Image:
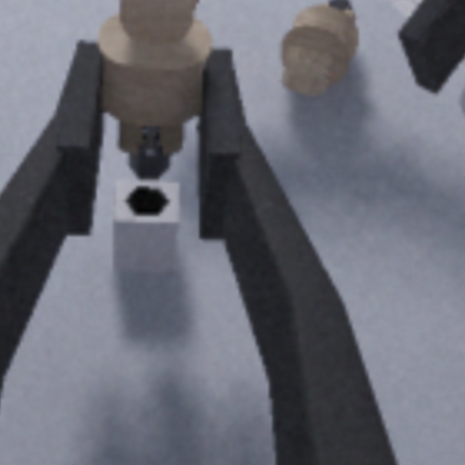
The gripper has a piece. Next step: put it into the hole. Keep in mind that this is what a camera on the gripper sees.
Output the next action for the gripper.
It's lined up and straight, so slide it straight in.
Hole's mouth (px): [147, 201]
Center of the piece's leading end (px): [149, 169]
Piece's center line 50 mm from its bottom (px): [157, 4]
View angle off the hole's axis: 44.3°
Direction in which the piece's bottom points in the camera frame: [-0.09, 0.81, 0.58]
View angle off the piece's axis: 46.6°
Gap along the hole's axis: 11.7 mm
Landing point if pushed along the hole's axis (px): [147, 201]
